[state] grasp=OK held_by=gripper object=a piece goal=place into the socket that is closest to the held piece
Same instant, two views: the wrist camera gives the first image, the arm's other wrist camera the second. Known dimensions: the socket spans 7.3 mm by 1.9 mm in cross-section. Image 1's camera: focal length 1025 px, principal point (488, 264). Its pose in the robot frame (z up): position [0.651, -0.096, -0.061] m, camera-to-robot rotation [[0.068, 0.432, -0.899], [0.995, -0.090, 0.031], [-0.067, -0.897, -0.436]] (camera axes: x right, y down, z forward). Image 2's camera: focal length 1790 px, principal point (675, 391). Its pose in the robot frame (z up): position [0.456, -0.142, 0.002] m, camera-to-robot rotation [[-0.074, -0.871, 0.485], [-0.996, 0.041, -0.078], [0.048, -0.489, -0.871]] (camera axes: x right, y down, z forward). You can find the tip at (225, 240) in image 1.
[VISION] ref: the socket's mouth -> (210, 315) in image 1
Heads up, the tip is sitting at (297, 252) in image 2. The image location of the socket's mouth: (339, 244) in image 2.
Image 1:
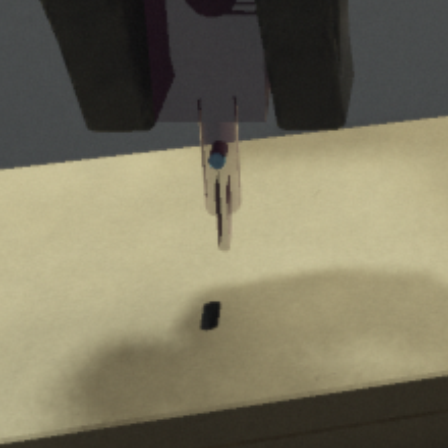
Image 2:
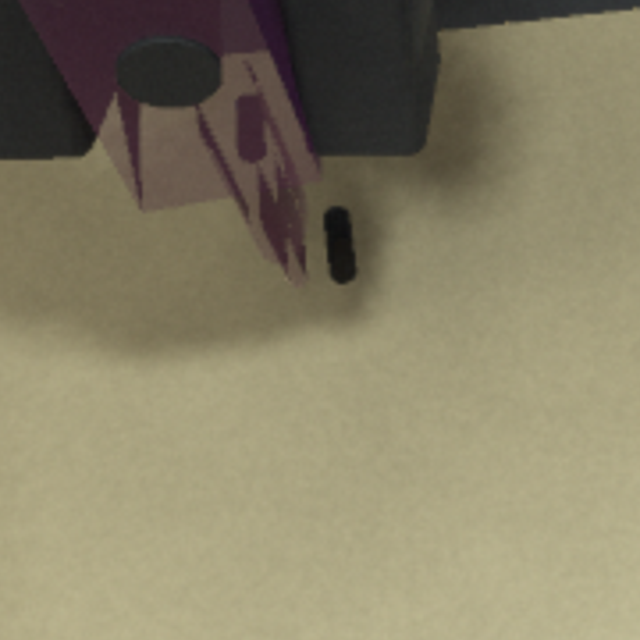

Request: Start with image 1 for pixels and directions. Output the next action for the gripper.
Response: Swing the piece's top 7° left and 2° away from the camera, pivoting on its tip. Shift the piece 4 mm left and 5 mm toward the camera. Then guide it straight in.
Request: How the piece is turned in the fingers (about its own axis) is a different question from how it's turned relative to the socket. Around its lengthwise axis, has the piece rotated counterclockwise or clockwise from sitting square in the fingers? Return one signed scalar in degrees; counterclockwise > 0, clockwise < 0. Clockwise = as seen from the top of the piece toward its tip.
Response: 9
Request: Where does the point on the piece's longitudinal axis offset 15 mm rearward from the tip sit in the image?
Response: (218, 124)
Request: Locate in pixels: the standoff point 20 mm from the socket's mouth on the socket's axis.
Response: (178, 161)
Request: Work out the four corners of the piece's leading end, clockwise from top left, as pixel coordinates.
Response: (222, 229), (233, 229), (229, 251), (218, 251)
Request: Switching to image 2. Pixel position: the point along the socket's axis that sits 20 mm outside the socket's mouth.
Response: (307, 86)
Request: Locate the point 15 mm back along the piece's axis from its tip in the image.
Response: (240, 129)
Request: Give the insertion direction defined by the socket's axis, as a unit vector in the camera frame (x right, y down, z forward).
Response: [-0.05, 0.49, 0.87]
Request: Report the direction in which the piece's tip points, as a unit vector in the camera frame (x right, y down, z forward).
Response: [0.07, 0.49, 0.87]
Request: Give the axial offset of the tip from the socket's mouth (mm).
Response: 7
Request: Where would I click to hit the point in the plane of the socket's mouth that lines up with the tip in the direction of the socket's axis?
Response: (309, 304)
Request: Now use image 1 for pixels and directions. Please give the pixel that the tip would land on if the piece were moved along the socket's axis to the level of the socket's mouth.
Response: (236, 292)
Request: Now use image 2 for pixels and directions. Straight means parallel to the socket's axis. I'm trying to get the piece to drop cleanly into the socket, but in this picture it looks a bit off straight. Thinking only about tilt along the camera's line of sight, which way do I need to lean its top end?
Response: Toward the camera
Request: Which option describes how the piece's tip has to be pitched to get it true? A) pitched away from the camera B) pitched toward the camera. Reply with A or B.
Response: A
